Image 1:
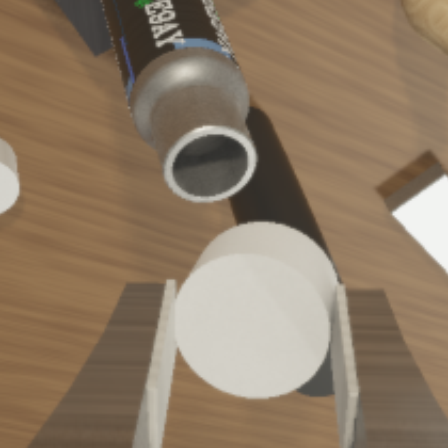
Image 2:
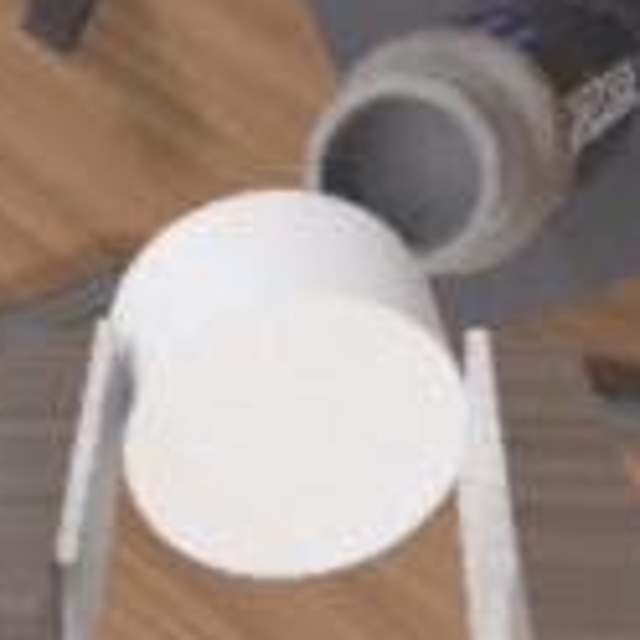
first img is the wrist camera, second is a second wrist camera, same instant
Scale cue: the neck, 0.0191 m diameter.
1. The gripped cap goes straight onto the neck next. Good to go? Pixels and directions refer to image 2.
No. Swing the gripped cap's tail end 22 deg to the left and 22 deg toward the top of the picture, pivoting on its leading end. Move the gripped cap 0.9 mm to the right and 6.3 mm toward the top of the picture. Then slide it straight on.
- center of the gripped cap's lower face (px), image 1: (265, 290)
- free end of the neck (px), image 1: (210, 166)
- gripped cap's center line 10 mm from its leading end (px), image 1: (255, 316)
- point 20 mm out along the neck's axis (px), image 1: (232, 232)
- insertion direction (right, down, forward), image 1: [-0.23, -0.70, 0.67]
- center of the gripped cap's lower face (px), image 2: (270, 329)
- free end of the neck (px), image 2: (399, 177)
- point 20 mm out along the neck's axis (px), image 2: (349, 207)
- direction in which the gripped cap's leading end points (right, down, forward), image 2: [-0.15, -0.56, 0.81]
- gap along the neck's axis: 42.1 mm
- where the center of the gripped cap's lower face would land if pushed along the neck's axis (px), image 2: (390, 244)
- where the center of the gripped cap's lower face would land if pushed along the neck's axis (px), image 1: (213, 140)
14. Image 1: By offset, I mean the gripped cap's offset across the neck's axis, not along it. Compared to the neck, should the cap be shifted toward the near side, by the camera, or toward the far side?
Toward the far side, 6.0 mm.
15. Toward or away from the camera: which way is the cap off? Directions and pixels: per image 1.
Toward the camera
